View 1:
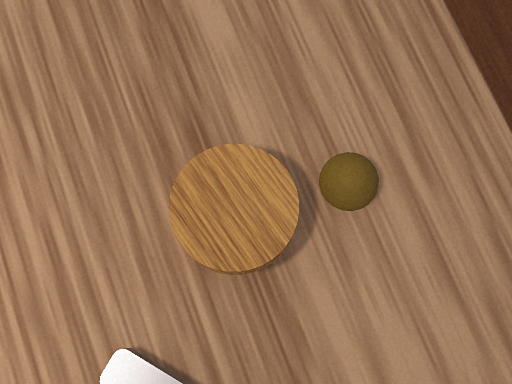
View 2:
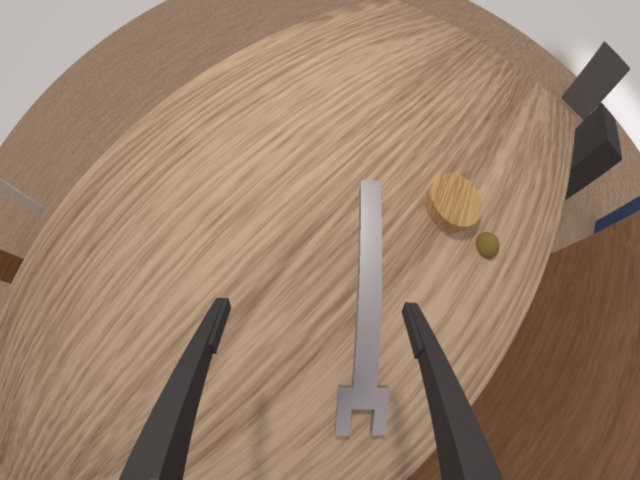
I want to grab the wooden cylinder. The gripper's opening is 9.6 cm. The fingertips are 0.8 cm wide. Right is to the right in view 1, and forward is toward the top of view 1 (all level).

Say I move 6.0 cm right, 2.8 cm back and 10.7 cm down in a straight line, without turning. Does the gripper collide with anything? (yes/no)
yes
